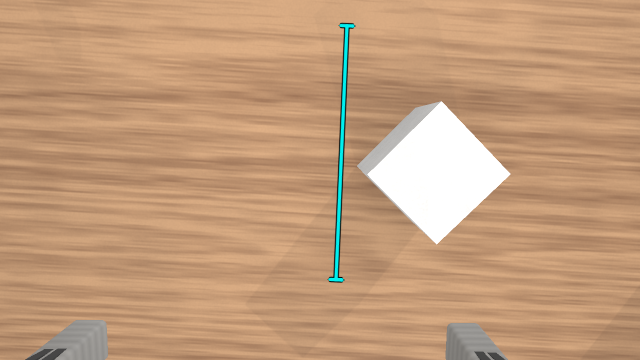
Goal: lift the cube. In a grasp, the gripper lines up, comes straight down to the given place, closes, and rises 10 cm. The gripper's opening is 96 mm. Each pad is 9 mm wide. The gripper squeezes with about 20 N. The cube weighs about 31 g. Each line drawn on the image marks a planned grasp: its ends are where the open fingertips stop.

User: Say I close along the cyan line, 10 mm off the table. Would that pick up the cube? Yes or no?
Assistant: No
